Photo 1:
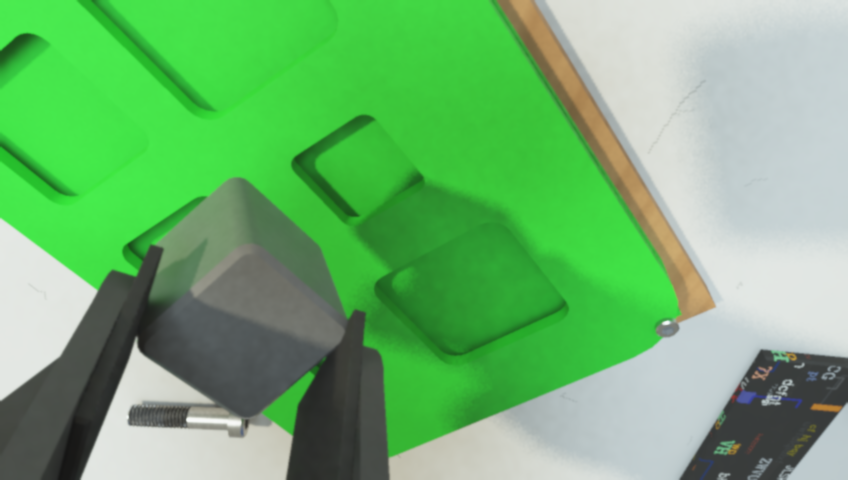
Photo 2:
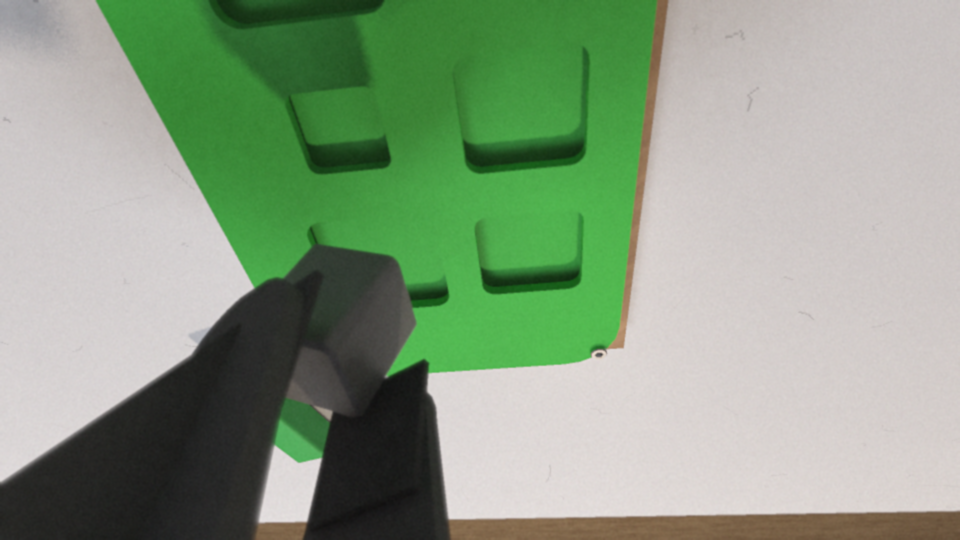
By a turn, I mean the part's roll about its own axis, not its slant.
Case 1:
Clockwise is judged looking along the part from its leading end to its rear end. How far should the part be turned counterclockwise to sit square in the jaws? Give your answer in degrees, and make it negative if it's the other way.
-27
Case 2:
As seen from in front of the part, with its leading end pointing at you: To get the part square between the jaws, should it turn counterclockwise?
No
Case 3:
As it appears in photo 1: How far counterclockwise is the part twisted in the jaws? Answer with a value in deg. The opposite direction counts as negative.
-27
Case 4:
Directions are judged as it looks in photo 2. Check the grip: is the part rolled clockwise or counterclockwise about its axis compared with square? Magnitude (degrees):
Clockwise, 27°
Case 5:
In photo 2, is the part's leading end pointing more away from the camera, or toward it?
Away
